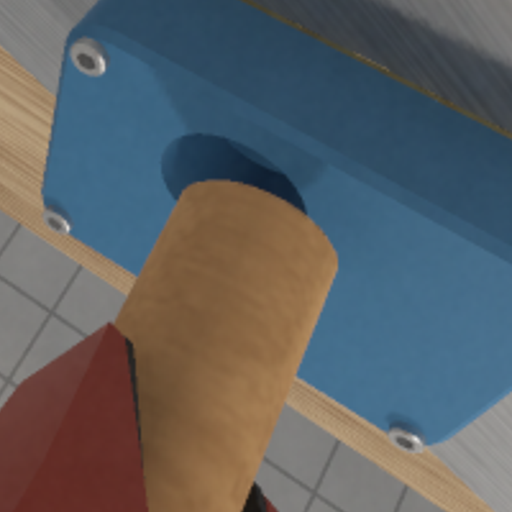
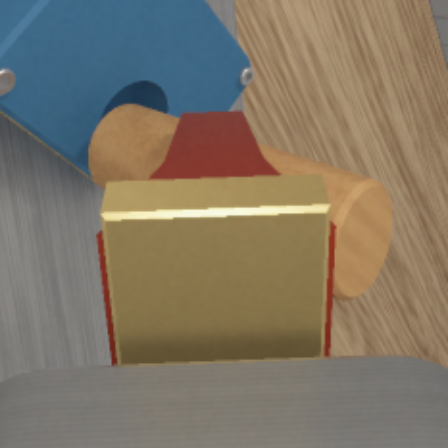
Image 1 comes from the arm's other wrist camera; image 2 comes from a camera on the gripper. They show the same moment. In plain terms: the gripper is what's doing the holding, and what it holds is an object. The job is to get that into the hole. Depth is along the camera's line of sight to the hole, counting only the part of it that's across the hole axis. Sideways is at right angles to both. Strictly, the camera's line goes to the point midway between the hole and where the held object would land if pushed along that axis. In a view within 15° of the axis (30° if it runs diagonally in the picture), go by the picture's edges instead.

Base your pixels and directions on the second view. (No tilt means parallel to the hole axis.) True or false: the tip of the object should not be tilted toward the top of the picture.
False
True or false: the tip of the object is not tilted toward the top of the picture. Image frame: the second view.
True
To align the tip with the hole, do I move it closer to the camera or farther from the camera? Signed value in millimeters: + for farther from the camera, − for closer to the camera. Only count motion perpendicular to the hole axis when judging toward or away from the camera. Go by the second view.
6.7
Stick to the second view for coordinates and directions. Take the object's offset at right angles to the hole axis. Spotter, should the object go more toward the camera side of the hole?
No
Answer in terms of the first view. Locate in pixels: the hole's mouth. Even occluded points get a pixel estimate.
x=231, y=194
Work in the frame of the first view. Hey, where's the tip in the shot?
x=259, y=226
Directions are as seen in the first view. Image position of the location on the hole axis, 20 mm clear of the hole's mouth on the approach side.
x=170, y=295
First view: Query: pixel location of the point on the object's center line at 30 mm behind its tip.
x=165, y=429
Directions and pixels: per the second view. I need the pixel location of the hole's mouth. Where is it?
x=134, y=121
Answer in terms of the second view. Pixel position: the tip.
x=121, y=146
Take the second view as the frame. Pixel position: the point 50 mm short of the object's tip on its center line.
x=269, y=204
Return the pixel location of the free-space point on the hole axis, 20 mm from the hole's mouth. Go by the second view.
x=179, y=151
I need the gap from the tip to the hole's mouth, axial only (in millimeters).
7.9 mm
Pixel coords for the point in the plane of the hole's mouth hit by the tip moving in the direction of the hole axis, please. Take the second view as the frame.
x=104, y=134
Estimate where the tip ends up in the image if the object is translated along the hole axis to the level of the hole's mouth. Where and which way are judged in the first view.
x=281, y=187
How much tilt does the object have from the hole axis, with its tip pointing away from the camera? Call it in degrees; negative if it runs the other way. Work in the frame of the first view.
-9
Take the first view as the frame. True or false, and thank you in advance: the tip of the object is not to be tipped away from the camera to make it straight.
False
